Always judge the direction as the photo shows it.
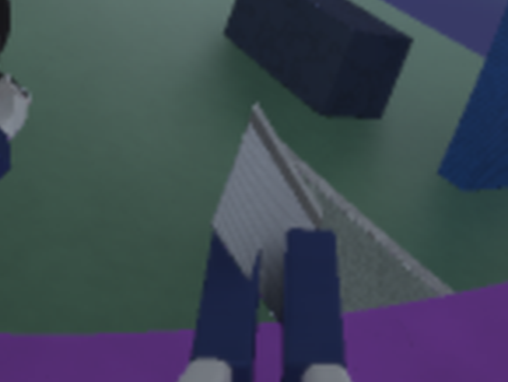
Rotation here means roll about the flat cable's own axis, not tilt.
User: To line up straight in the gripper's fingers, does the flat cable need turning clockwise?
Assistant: yes
